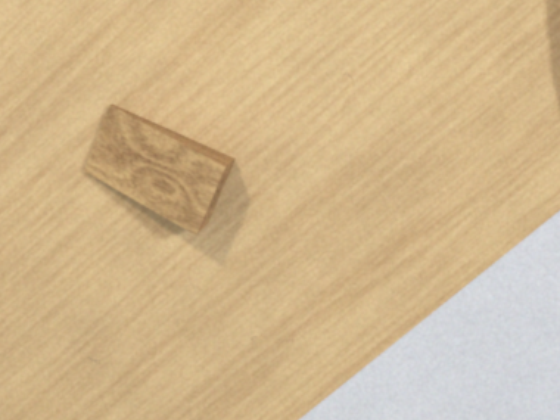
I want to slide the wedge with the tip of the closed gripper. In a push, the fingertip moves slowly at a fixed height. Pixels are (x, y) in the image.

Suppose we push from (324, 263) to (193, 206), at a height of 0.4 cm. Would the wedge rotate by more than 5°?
Yes
